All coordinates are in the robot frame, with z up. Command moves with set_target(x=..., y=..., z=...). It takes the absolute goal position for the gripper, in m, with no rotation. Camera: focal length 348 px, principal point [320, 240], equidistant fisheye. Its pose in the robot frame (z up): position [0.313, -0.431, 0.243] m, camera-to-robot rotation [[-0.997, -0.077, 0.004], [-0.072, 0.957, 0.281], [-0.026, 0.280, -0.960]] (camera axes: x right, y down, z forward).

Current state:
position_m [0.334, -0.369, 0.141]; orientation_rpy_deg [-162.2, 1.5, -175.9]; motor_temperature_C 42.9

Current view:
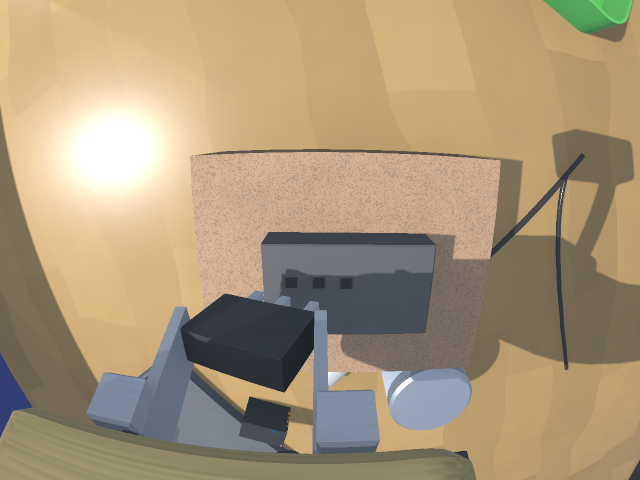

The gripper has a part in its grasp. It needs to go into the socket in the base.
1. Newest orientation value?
[-162.2, 1.5, -175.9]
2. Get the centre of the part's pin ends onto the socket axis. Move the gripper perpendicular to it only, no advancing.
set_target(x=0.322, y=-0.370, z=0.141)
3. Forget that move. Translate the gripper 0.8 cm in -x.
set_target(x=0.326, y=-0.369, z=0.141)
